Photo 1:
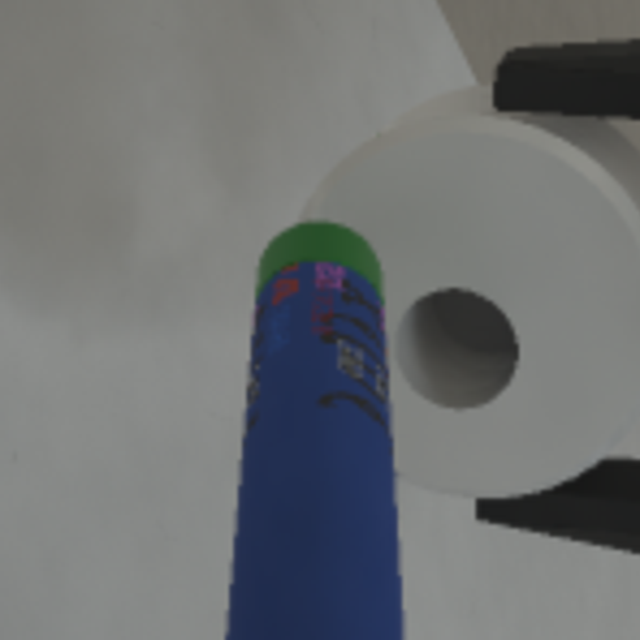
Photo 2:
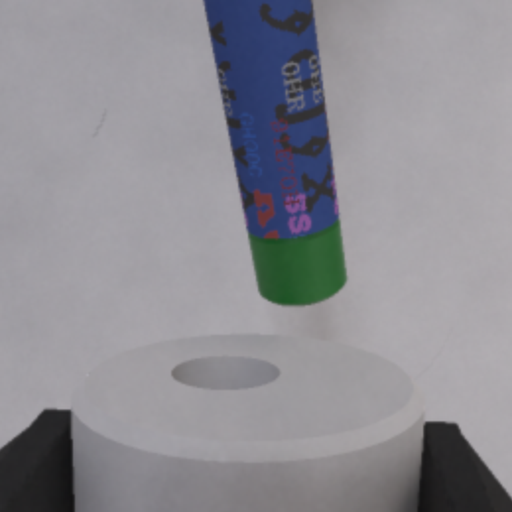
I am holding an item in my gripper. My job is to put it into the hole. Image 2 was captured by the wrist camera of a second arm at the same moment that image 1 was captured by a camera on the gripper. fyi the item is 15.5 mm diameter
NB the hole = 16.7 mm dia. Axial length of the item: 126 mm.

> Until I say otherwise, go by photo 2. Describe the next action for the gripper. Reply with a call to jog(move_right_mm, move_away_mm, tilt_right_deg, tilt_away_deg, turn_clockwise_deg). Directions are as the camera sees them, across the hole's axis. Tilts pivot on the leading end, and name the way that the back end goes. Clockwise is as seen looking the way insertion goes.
jog(-12.2, -15.1, 11, 14, 0)
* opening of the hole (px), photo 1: (456, 350)
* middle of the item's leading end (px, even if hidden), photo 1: (320, 275)
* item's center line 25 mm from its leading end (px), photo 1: (319, 371)
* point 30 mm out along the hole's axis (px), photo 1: (408, 426)
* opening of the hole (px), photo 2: (226, 371)
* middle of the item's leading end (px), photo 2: (303, 288)
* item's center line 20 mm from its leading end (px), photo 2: (285, 177)
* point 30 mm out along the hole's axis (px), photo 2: (228, 174)
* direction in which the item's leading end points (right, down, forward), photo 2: [0.13, 0.89, 0.44]
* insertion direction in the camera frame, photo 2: [-0.04, 0.98, 0.21]
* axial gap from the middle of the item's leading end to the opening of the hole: 10.4 mm
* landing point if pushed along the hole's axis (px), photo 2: (301, 346)
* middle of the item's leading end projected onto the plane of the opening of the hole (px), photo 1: (340, 255)

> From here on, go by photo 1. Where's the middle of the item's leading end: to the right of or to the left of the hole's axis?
left

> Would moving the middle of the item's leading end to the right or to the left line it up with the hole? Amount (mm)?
15.2 mm right

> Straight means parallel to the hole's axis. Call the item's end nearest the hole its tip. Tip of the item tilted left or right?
Left

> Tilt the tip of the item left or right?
Right
